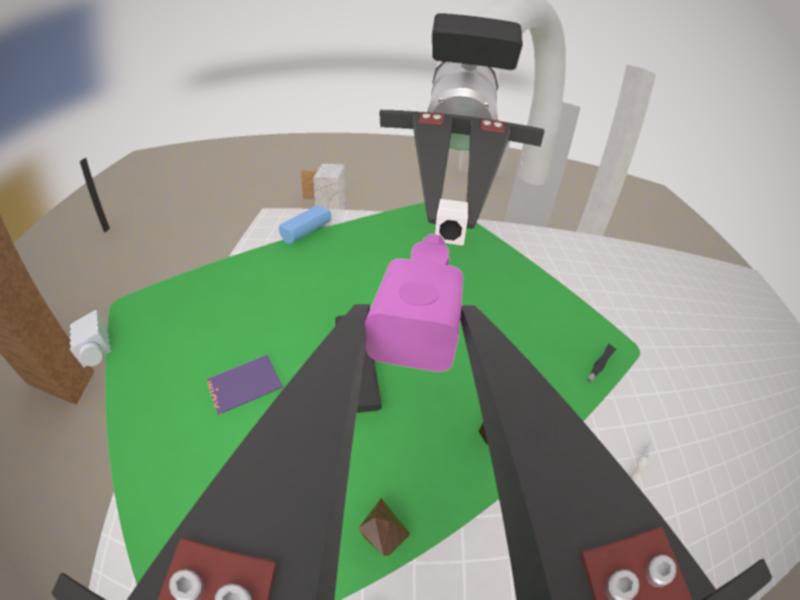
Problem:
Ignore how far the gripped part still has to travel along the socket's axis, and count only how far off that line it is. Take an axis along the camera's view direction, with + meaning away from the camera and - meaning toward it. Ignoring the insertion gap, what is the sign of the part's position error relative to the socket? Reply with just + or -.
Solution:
+

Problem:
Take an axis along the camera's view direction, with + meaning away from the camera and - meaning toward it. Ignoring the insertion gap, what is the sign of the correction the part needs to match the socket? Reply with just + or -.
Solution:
-

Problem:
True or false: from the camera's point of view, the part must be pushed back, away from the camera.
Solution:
False

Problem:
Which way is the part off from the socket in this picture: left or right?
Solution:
left

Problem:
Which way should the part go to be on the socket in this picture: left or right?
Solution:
right
